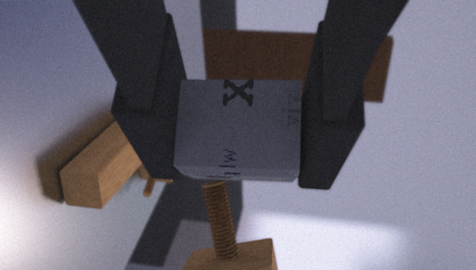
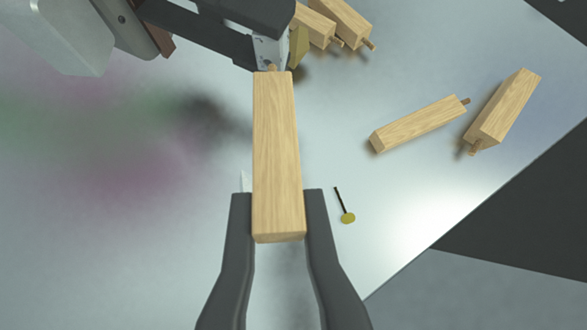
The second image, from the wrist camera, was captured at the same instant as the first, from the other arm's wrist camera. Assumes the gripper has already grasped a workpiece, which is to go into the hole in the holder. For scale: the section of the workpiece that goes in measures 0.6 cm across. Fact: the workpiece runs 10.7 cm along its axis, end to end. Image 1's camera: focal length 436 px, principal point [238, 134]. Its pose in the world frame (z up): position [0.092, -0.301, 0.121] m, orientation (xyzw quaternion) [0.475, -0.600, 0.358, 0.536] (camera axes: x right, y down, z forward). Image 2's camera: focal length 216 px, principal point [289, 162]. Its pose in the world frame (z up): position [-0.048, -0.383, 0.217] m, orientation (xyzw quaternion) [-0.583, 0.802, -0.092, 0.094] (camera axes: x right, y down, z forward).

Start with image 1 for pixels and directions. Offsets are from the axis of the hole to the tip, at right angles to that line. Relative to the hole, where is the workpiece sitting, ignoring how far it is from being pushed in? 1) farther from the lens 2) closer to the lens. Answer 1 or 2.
1

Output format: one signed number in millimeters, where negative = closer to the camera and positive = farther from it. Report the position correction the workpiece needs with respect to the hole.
-3.4

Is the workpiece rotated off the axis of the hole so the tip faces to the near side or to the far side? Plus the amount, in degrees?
near side, 11.7°

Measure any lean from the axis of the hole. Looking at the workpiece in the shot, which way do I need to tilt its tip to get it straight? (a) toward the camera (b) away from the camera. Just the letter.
b

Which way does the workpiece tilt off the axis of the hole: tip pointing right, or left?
left

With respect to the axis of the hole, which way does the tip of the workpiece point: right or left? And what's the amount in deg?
left, 14.5°

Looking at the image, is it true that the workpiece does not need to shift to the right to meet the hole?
No

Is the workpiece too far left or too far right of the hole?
left
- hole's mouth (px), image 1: [219, 177]
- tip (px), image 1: [213, 182]
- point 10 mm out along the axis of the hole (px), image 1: [216, 220]
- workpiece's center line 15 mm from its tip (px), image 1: [225, 242]
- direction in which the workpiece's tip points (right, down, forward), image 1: [-0.19, -0.98, -0.04]
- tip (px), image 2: [272, 67]
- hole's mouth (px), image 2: [267, 63]
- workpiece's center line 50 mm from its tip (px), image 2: [274, 127]
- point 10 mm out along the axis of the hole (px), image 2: [264, 75]
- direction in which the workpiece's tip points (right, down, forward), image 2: [-0.07, -0.86, 0.50]
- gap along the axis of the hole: 1.2 mm
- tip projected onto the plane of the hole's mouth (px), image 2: [272, 65]
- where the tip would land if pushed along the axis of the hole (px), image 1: [213, 177]

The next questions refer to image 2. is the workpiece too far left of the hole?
no

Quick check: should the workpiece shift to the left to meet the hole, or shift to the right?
It should shift to the left.
